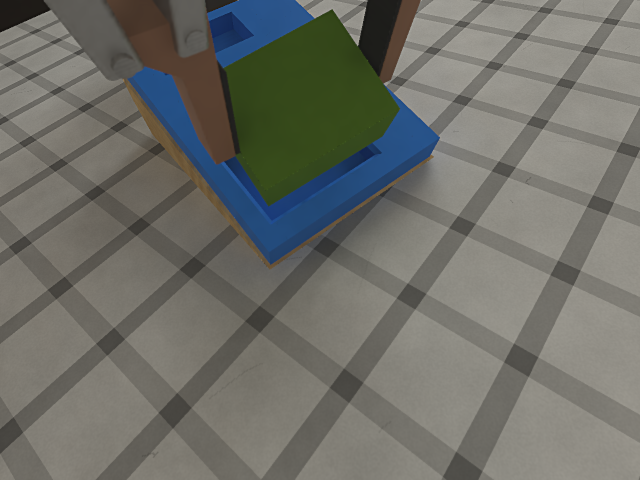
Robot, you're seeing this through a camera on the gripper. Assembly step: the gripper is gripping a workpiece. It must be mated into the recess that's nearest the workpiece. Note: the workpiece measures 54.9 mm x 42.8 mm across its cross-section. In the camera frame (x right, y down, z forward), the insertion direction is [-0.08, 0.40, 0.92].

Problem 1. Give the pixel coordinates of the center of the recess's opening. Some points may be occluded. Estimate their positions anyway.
(295, 148)

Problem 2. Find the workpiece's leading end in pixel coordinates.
(297, 126)

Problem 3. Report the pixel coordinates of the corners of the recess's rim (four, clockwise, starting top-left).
(211, 144), (314, 89), (375, 152), (271, 218)

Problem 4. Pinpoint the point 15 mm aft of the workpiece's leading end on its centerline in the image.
(299, 109)

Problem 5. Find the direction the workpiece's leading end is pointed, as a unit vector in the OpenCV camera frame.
[-0.10, 0.12, 0.99]

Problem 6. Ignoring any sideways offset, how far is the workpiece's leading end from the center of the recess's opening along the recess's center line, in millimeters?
15.2 mm

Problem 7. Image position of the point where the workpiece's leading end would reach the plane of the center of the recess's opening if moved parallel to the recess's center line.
(297, 150)

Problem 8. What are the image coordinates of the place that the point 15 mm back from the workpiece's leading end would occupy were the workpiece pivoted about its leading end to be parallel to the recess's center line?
(298, 98)

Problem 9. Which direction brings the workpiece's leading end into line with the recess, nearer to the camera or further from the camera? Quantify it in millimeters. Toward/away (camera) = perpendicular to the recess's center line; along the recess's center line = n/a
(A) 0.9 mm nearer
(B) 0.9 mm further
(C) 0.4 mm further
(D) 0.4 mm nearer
B

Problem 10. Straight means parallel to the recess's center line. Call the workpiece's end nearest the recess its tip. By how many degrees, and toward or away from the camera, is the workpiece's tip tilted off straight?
16.4 degrees, away from the camera.

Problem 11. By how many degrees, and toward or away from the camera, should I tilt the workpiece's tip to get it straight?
16.4 degrees, toward the camera.

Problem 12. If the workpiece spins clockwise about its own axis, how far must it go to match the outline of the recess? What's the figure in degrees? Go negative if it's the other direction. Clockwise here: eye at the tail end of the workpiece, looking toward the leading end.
-3.4

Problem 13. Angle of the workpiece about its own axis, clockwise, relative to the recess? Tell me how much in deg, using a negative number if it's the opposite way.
3.4

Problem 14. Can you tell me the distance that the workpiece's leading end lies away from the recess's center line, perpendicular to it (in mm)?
1.3
